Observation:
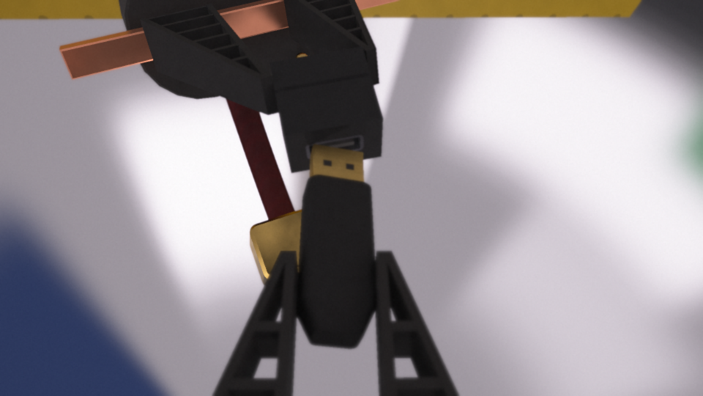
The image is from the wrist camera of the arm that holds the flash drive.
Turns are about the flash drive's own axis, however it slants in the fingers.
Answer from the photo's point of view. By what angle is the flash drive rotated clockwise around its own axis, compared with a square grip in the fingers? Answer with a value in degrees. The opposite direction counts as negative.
13

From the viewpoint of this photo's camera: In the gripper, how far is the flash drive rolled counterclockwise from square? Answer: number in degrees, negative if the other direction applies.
-13
